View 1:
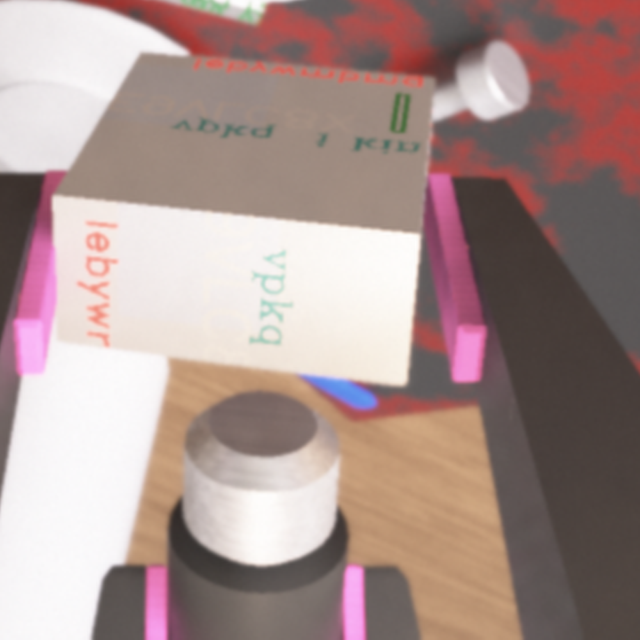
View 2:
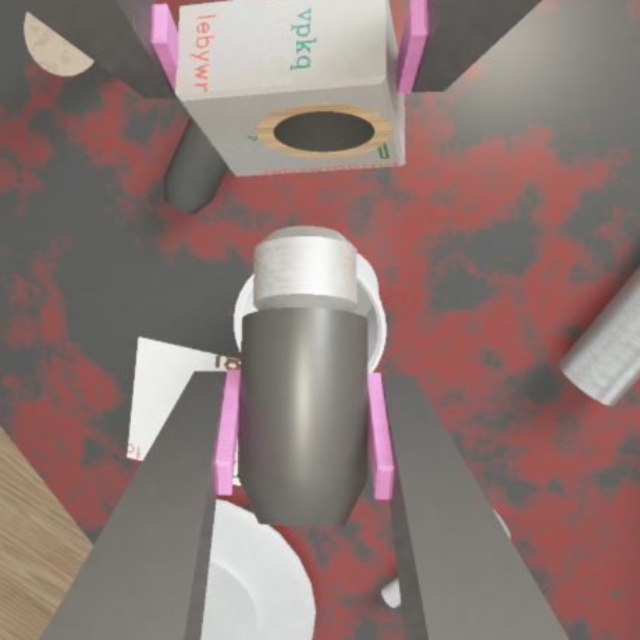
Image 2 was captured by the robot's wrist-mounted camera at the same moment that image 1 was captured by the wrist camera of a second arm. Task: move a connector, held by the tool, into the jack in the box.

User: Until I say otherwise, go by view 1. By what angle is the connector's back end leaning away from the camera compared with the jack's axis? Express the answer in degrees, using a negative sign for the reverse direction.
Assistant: 0

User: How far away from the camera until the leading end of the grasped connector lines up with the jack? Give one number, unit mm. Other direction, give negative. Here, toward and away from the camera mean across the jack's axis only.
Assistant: -0.5

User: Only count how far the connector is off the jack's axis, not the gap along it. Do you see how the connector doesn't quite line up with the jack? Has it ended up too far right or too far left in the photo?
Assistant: It's ended up too far left.

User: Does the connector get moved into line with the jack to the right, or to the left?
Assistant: right

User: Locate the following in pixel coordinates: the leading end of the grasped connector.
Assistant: (262, 422)

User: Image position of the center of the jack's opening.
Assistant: (296, 280)

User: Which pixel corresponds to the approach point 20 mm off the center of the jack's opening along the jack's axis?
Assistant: (288, 443)

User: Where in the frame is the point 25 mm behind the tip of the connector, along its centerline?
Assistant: (254, 606)

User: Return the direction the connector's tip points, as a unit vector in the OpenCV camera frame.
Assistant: [0.02, -0.92, -0.38]

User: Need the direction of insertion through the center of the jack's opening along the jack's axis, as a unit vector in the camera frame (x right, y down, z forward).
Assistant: [0.02, -0.92, -0.38]

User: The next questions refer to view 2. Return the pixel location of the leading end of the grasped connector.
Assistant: (305, 236)

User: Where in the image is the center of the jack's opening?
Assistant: (323, 132)

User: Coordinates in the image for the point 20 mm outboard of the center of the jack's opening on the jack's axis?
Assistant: (322, 247)

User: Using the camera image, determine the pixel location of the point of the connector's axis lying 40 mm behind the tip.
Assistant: (302, 487)

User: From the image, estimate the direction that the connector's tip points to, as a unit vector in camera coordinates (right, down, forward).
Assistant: [0.03, -0.97, 0.23]

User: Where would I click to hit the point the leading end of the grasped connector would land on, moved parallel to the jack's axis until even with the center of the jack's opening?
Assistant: (307, 134)

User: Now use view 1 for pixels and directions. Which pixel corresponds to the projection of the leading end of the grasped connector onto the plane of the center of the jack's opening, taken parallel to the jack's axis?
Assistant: (269, 276)
